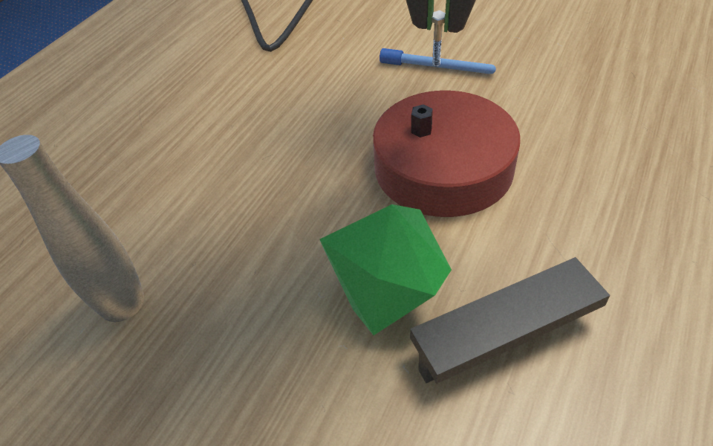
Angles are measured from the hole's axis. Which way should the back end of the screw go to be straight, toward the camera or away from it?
Away from the camera, by 9.8°.

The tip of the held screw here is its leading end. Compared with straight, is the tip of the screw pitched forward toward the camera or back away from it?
The tip is pitched back away from the camera.

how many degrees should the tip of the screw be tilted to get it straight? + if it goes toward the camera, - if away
+9.8°

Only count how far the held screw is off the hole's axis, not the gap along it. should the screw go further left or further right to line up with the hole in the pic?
further left

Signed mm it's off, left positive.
-5 mm

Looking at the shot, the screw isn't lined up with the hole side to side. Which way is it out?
Right

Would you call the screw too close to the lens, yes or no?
Yes

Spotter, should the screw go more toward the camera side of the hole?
No

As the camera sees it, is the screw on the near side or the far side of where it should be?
the near side
